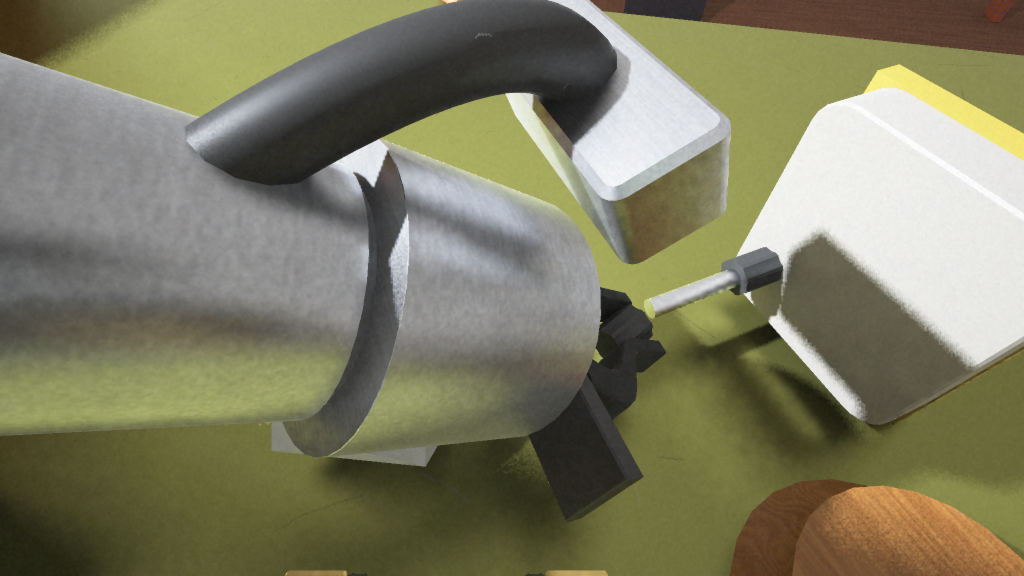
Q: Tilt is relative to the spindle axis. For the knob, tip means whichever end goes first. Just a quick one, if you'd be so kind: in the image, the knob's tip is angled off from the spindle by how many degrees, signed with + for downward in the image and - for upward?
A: -15°
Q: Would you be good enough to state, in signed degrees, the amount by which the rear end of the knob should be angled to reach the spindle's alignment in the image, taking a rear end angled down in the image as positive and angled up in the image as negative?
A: -15°
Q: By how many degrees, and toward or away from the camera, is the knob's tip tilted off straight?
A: 11 degrees, away from the camera.
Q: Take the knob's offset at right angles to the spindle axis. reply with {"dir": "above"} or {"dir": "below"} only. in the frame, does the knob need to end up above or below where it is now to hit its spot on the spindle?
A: {"dir": "above"}
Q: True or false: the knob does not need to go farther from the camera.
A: False
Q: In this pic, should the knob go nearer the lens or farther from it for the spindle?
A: Farther
